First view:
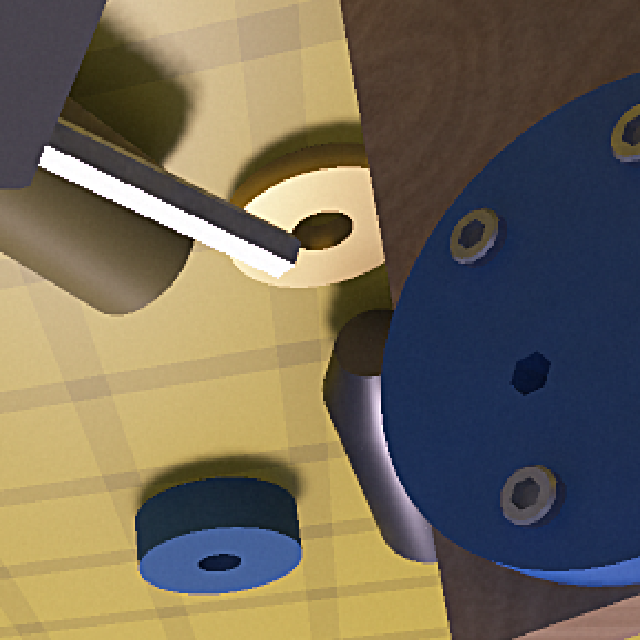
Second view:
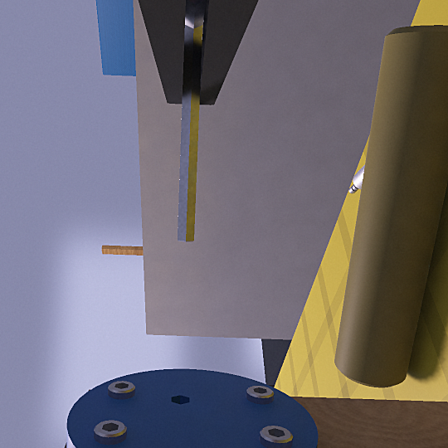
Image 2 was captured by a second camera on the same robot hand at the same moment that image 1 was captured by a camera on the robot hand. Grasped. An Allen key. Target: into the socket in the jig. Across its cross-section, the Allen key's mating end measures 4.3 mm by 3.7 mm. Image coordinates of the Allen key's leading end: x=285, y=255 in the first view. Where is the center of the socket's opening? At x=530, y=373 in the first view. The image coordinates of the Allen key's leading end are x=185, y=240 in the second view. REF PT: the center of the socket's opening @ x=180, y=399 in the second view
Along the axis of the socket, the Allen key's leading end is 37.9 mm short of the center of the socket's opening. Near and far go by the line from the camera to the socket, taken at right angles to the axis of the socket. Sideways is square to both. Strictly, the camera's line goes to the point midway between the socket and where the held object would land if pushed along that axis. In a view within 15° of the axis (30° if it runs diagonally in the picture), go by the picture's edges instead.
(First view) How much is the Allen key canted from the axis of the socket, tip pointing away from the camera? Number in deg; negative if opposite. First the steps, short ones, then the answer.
If it were straight, the Allen key would be seen about 51° from end-on
It's seen about 51° from end-on
Its rear end leans 51 - 51 = 0°
Answer: 0
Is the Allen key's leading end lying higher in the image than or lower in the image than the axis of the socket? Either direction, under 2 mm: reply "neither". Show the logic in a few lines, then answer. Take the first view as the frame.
Tip at x=285, y=255, socket at x=530, y=373
Gap along the axis ≈ 37.9 mm
Pushed straight in, it lands at x=530, y=375
Its miss has a component of 2.3 px down in the image
Scale that way ≈ 9.82 px/mm
Offset = 2.3 / 9.82 = 0.2 mm
Answer: neither
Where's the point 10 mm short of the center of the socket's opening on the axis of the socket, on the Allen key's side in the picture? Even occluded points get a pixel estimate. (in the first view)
x=472, y=345
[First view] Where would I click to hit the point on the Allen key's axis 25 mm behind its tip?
x=76, y=154
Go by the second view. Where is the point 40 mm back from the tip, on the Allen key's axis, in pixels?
x=192, y=53
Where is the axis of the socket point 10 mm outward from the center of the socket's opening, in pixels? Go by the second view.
x=182, y=359
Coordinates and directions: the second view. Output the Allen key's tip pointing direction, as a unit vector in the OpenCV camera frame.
[-0.03, 0.99, 0.16]
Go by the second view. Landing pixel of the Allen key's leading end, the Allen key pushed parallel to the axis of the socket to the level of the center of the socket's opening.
x=179, y=399
